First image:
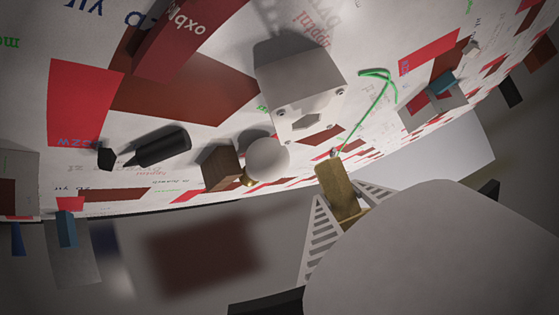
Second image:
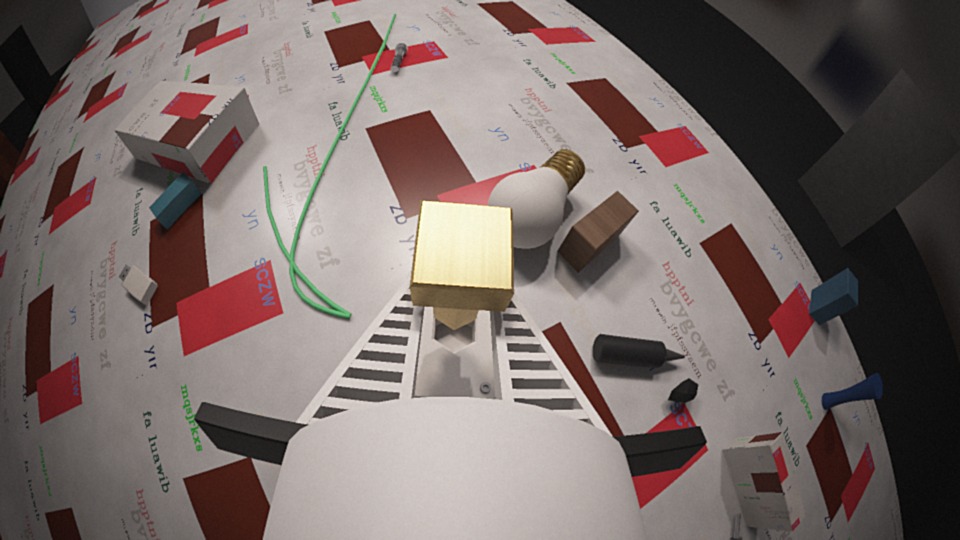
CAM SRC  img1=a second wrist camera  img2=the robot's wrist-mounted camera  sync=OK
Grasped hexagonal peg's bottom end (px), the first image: [325, 161]
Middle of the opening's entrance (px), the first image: [306, 122]
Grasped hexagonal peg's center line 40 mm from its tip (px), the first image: [349, 221]
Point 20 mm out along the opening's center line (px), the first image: [318, 149]
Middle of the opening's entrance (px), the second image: [455, 328]
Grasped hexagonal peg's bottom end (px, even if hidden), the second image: [455, 307]
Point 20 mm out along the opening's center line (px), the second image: [457, 315]
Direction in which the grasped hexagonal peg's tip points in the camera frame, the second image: [-0.11, 0.43, 0.90]
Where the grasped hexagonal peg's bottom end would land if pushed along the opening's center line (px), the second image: [452, 328]
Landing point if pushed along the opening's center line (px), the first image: [308, 121]
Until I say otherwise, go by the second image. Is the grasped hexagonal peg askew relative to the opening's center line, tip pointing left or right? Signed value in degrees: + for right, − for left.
0
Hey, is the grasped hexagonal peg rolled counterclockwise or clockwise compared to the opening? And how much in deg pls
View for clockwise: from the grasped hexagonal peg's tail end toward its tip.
0°
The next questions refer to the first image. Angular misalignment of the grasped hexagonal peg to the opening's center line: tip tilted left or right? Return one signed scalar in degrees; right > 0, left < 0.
0
